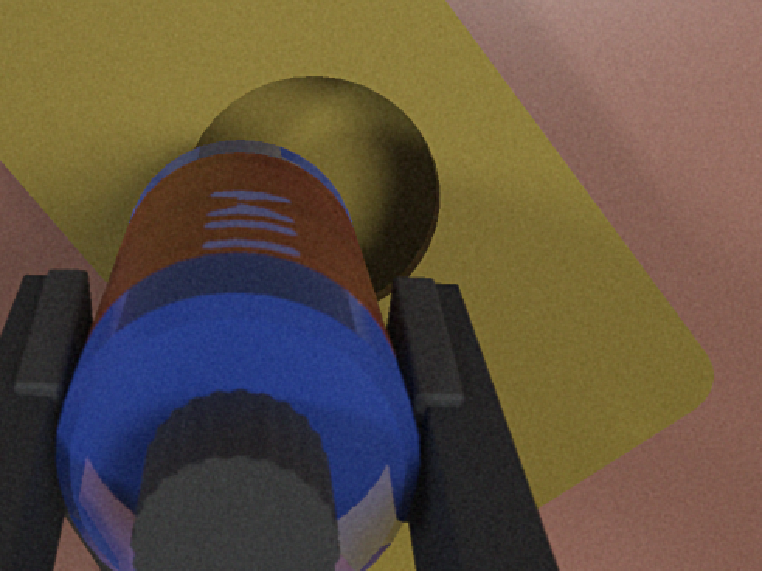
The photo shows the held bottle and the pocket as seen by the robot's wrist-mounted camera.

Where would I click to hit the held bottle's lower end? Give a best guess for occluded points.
(240, 245)
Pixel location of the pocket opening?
(310, 201)
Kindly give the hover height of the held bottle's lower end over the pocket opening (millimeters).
4.4
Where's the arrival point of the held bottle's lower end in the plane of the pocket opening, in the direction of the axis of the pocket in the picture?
(240, 236)
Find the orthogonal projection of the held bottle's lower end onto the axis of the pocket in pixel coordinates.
(312, 209)
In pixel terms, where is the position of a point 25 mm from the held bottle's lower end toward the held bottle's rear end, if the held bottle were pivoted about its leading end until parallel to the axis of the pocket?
(240, 305)
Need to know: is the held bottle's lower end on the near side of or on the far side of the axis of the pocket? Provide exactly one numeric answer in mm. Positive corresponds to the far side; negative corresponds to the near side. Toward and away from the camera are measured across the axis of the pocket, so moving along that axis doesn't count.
5.8
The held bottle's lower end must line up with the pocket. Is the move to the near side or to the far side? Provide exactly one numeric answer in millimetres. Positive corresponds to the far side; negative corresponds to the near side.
-5.8
